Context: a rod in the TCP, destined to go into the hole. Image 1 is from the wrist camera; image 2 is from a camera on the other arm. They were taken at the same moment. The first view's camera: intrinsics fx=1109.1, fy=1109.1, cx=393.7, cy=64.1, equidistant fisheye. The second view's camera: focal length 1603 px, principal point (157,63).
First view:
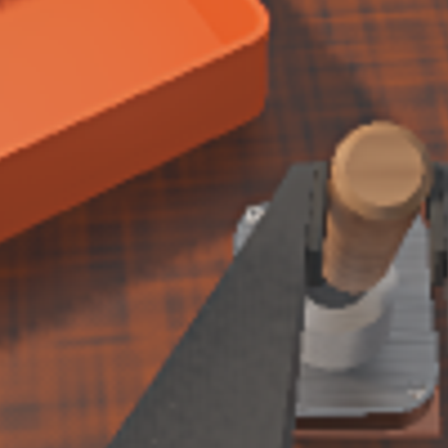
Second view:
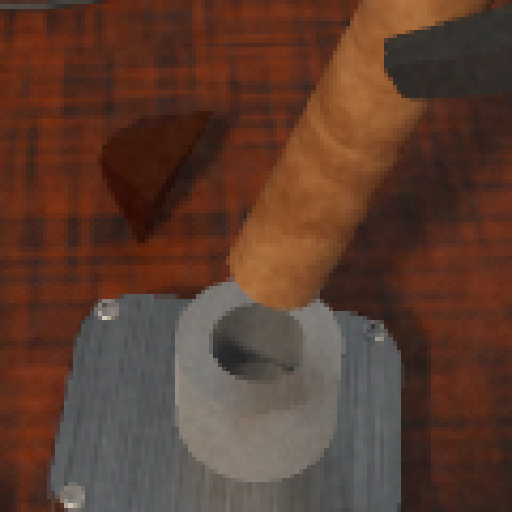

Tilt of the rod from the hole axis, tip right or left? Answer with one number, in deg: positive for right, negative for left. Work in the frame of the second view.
-19

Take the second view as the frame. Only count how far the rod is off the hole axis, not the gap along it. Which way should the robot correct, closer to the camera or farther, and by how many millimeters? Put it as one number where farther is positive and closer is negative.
-4.4 mm

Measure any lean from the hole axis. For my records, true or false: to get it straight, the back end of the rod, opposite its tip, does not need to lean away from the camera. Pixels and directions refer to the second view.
True

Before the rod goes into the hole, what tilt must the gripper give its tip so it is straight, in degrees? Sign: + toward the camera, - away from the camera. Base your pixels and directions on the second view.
-2°
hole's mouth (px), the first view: (334,278)
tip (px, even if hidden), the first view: (354,258)
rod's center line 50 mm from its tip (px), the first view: (370,208)
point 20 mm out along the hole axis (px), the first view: (334,236)
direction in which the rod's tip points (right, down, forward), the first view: [-0.10, 0.36, 0.93]
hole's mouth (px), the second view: (258,342)
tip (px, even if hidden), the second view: (271,277)
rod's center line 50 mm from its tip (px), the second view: (383,77)
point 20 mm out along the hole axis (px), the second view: (260,269)
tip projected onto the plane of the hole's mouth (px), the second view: (269,322)
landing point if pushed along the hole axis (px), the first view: (353,284)

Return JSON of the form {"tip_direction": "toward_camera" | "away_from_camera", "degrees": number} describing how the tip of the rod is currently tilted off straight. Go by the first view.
{"tip_direction": "away_from_camera", "degrees": 18}

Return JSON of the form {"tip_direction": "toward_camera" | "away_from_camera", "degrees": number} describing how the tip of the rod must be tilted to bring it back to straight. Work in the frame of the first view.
{"tip_direction": "toward_camera", "degrees": 18}
